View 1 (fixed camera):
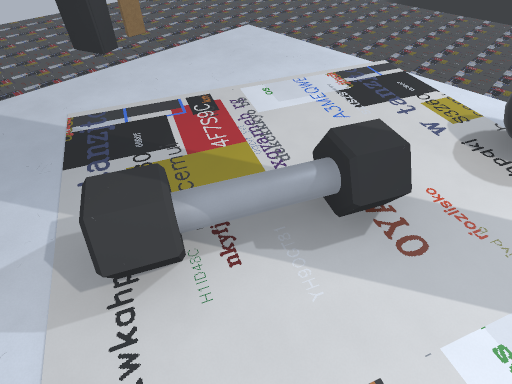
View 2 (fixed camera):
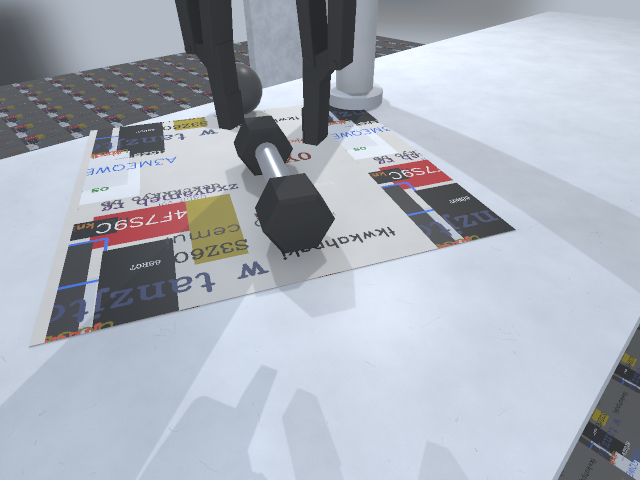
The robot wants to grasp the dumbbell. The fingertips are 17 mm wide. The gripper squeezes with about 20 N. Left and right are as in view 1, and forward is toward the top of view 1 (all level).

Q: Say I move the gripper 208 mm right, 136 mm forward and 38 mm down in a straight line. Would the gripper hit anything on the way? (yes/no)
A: no
